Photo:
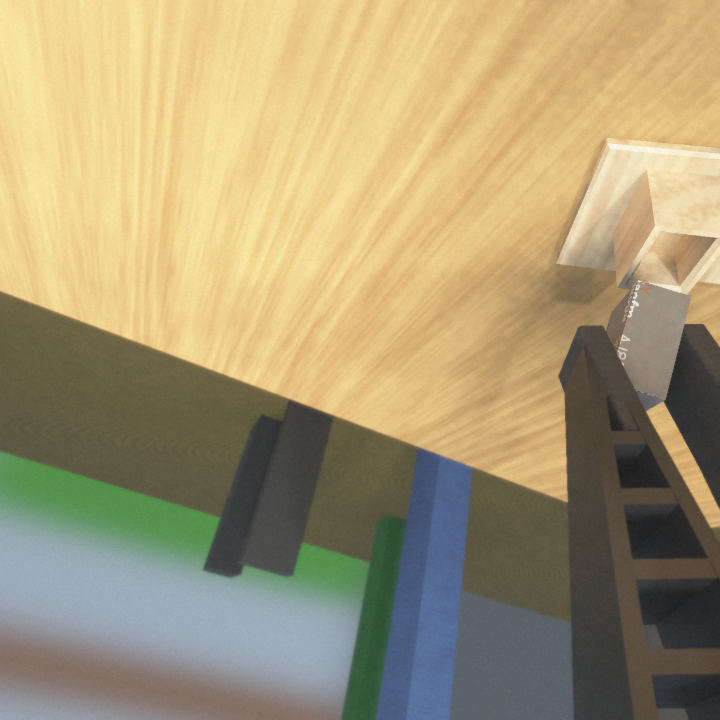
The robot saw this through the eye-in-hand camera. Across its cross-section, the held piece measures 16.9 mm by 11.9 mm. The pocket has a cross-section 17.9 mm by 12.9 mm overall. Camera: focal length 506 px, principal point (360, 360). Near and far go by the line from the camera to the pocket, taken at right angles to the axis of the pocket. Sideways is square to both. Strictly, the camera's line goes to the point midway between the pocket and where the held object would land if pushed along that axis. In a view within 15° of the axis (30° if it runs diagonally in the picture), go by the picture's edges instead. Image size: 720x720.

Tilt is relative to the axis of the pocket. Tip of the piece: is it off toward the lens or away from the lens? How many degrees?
Toward the lens, 4.7°
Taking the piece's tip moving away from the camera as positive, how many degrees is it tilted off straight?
-4.7°
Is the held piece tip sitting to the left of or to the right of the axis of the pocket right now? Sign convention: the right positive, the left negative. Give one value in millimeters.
-6.0
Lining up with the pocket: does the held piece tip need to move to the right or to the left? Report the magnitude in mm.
right, 6.0 mm
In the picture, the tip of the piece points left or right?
right
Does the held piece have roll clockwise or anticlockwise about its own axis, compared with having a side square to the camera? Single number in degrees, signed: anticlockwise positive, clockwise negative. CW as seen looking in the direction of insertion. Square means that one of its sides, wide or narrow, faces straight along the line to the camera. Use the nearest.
-15.4
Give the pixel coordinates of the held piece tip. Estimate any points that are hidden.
(648, 304)
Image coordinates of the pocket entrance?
(671, 263)
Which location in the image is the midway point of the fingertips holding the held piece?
(626, 351)
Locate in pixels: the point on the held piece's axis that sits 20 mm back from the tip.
(629, 375)
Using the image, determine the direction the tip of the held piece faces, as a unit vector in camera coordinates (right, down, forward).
[0.40, -0.87, 0.29]
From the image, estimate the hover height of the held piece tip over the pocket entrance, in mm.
13.5 mm
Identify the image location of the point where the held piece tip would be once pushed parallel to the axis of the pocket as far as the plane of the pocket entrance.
(643, 264)
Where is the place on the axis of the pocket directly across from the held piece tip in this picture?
(677, 304)
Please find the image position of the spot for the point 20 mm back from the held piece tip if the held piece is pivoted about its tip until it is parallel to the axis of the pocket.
(656, 372)
